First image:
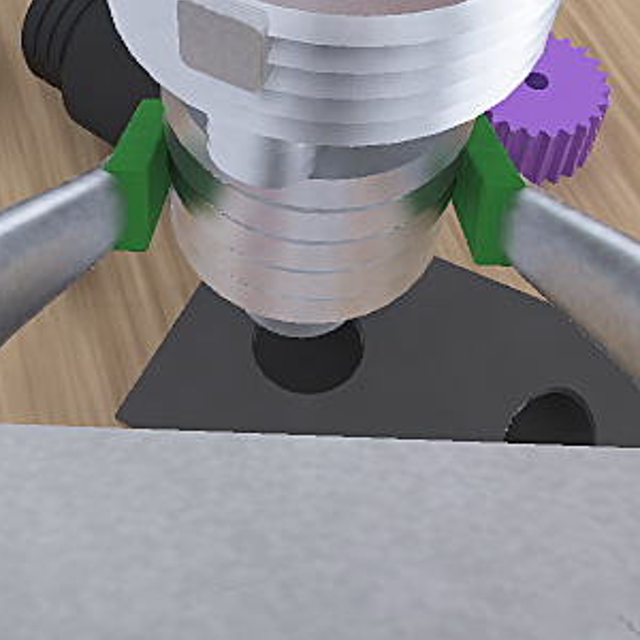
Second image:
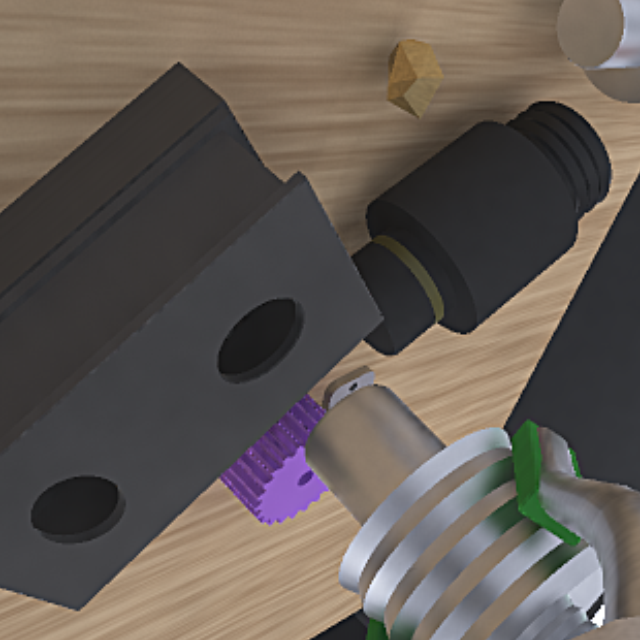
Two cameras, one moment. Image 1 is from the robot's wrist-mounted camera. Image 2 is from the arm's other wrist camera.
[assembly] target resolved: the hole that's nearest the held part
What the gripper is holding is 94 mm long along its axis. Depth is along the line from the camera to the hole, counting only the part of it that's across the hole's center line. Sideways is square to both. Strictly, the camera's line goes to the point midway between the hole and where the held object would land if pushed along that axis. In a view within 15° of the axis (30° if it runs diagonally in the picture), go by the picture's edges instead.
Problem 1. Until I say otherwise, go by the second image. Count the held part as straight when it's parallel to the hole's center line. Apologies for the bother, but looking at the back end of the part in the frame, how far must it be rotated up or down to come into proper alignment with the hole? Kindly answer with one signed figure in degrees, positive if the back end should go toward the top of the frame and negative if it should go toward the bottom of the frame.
+2.7°
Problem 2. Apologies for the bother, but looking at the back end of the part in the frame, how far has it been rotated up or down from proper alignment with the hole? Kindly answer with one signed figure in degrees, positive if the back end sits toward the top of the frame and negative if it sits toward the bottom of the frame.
-2.7°
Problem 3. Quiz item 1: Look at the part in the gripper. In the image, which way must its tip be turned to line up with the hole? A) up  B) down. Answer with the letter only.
B
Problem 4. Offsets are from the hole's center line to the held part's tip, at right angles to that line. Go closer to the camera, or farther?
Farther.
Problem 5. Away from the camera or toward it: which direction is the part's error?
Toward the camera.
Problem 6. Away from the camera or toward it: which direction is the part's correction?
Away from the camera.
